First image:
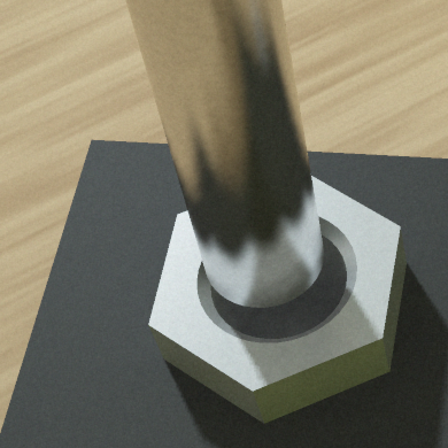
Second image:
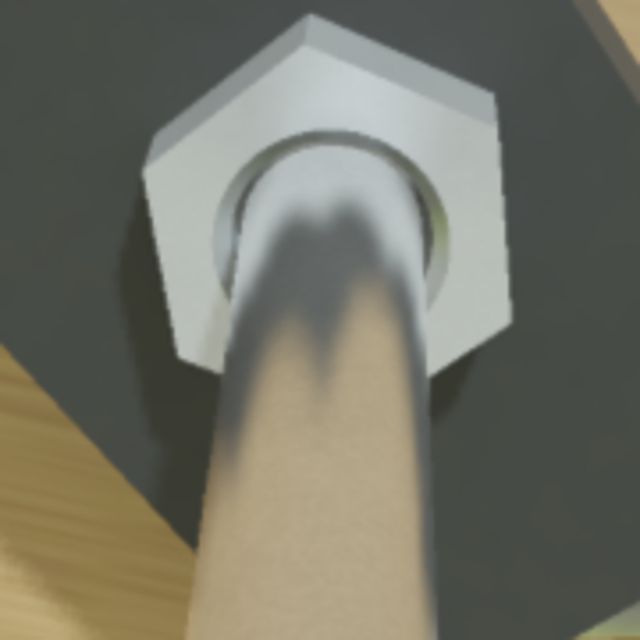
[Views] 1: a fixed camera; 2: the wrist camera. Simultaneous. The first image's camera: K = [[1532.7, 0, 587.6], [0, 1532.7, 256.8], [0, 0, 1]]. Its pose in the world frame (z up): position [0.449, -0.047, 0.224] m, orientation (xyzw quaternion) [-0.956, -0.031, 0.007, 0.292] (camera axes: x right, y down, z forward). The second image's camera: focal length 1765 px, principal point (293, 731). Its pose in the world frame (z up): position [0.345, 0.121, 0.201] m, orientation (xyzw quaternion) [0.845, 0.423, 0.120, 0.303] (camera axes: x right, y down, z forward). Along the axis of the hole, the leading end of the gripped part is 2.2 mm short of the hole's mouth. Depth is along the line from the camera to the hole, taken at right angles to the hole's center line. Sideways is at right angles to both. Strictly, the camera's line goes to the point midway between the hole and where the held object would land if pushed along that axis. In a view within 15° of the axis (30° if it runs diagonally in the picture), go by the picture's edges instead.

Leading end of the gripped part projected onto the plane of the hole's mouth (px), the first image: (266, 265)
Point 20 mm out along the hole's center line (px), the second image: (322, 337)
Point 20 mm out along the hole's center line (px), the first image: (253, 194)
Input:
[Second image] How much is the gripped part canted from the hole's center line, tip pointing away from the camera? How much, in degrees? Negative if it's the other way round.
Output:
-3
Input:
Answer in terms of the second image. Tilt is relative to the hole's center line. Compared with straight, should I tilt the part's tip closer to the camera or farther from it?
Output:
Farther from the camera.
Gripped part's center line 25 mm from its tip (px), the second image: (325, 360)
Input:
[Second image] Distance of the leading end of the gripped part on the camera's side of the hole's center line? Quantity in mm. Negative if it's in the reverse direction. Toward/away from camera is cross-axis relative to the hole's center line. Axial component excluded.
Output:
+2.4
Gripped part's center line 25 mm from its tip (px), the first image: (241, 156)
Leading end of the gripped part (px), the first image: (264, 256)
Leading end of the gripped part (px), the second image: (331, 233)
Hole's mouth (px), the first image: (277, 274)
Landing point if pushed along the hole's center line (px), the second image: (332, 224)
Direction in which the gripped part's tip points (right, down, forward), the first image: [-0.05, 0.54, 0.84]
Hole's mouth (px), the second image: (330, 248)
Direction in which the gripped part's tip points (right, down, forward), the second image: [0.04, -0.65, 0.76]
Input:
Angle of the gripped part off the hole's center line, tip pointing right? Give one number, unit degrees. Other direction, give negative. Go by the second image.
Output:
-1
